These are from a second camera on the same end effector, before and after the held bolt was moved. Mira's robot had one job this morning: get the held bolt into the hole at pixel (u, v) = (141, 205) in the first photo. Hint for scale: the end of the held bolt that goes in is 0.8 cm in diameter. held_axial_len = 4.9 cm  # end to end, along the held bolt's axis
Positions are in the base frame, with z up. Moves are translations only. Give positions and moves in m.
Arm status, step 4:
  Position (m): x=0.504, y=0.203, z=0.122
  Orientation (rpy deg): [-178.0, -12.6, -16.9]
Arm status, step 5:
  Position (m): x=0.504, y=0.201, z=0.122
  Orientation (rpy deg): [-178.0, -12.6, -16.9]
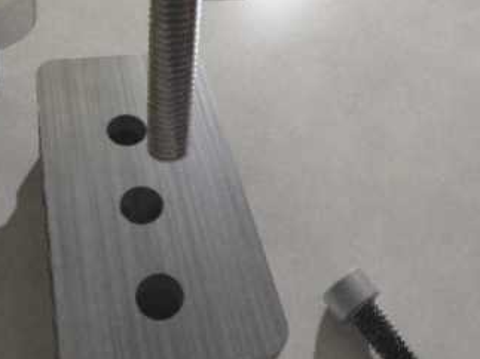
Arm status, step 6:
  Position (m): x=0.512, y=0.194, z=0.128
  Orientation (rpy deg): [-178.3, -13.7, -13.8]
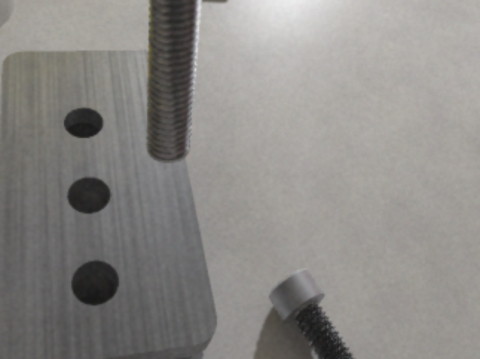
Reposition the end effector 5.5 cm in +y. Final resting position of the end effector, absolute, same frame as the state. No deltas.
x=0.512, y=0.249, z=0.128
